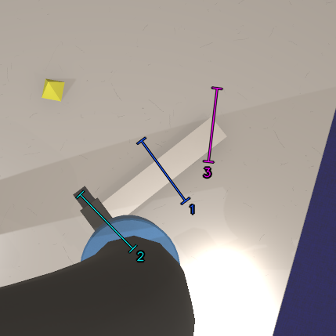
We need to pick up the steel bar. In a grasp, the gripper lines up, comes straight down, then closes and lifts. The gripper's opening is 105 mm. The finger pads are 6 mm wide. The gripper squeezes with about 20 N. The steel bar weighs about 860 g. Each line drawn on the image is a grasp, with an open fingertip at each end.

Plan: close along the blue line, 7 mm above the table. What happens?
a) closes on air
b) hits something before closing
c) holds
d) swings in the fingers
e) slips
c
